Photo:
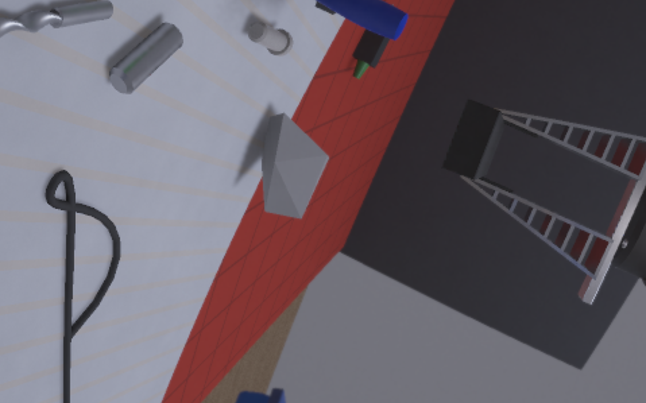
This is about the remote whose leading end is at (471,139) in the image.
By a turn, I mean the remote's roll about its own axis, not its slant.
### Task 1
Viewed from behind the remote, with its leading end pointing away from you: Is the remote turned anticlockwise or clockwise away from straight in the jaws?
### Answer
Clockwise
